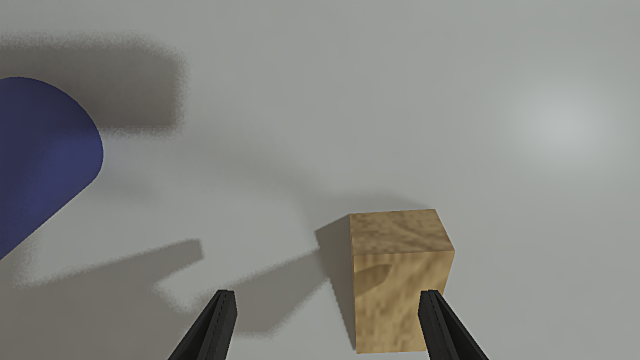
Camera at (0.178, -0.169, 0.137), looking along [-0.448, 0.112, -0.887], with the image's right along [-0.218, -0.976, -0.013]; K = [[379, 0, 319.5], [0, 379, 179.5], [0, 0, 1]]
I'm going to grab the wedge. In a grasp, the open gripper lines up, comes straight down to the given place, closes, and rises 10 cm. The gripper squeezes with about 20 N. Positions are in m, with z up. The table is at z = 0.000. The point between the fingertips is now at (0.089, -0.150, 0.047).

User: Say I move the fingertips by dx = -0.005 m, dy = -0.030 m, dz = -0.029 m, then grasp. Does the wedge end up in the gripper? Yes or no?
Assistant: Yes
